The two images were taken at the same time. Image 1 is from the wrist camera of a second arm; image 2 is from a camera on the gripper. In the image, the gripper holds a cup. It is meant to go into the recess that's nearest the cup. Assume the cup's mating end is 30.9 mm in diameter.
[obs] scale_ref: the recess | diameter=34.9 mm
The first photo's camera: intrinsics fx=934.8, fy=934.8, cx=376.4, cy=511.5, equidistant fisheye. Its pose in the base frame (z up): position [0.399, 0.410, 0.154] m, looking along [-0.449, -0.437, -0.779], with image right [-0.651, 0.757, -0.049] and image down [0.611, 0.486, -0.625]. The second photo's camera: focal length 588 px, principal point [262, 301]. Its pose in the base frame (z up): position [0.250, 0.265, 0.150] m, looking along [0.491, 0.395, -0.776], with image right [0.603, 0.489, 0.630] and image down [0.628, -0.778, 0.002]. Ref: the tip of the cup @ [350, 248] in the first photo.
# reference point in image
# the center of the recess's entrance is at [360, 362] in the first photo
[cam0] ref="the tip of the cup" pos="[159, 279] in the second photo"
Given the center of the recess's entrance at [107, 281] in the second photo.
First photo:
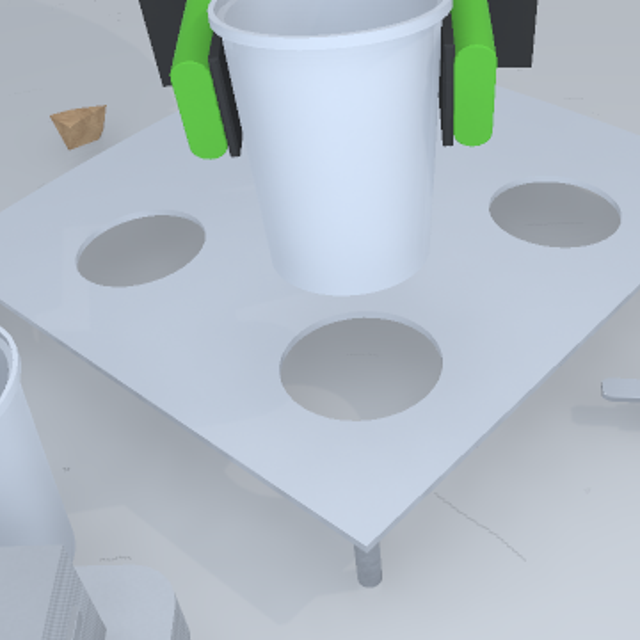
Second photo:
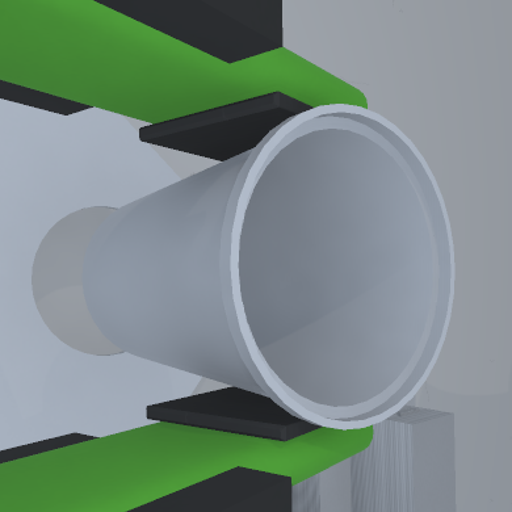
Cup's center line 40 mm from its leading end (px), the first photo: [334, 59]
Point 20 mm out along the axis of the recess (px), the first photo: [354, 288]
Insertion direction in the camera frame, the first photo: [0.05, 0.62, 0.78]
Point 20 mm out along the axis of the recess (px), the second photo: [148, 278]
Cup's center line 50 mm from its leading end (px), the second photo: [349, 268]
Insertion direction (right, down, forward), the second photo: [-0.63, 0.00, 0.78]
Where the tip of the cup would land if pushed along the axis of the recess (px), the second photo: [99, 282]
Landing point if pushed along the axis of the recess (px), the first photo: [359, 355]
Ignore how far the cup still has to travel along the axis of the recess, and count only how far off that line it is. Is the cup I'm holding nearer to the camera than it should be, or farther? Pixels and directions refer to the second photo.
It's nearer than it should be.
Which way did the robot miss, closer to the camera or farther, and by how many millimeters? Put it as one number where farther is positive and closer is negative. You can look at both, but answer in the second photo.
-2 mm
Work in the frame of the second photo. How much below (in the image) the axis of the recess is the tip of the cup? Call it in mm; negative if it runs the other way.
0
